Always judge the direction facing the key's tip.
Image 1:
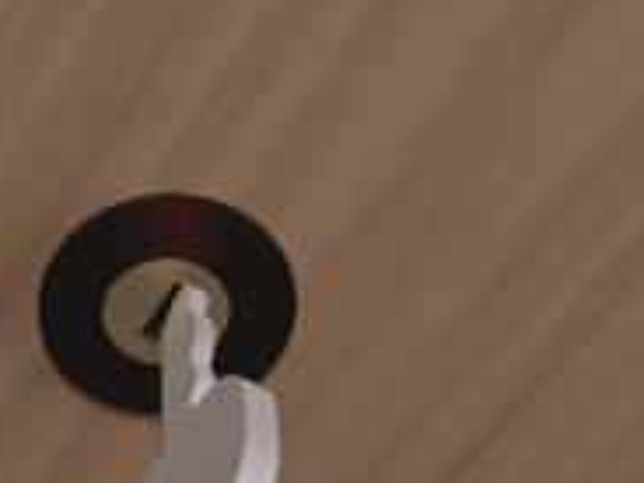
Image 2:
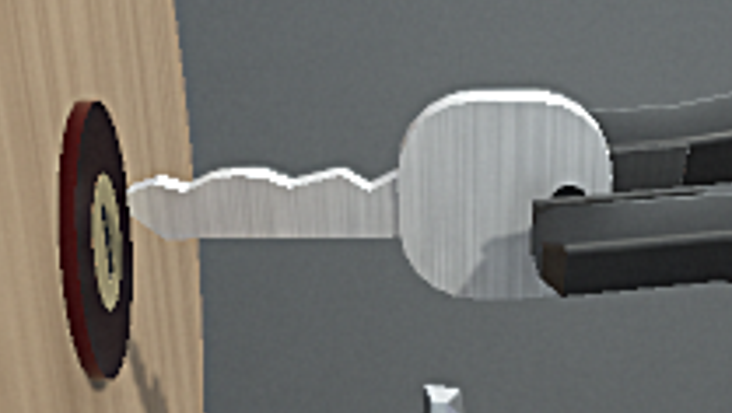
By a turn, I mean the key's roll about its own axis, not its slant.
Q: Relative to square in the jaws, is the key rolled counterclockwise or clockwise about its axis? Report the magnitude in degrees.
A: Counterclockwise, 21°
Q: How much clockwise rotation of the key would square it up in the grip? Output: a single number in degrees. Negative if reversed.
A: 21
